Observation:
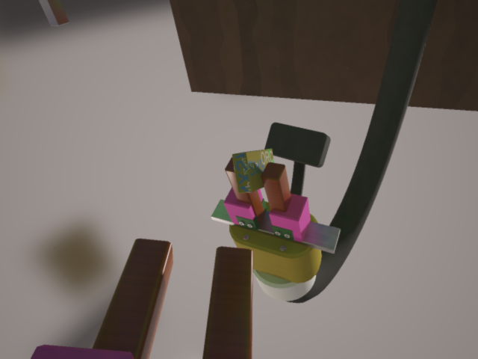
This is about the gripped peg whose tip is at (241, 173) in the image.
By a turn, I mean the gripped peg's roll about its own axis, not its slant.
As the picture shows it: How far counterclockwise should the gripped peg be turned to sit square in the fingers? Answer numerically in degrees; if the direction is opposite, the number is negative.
-17.2

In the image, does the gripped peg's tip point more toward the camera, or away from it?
toward

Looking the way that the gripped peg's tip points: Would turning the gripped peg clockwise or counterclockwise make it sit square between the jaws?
counterclockwise

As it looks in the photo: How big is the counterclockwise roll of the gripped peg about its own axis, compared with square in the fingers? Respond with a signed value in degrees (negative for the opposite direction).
17.2

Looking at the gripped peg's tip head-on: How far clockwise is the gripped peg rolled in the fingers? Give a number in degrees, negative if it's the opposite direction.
-17.2
